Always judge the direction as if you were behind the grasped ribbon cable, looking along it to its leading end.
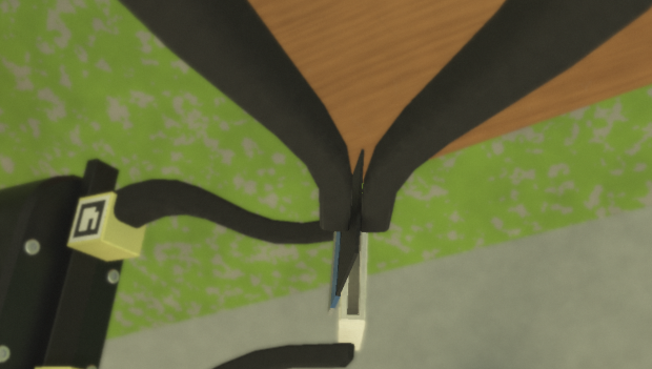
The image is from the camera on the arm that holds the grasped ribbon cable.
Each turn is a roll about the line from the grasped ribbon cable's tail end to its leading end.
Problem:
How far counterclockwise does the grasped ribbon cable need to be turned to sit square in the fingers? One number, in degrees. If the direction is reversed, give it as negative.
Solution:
+2
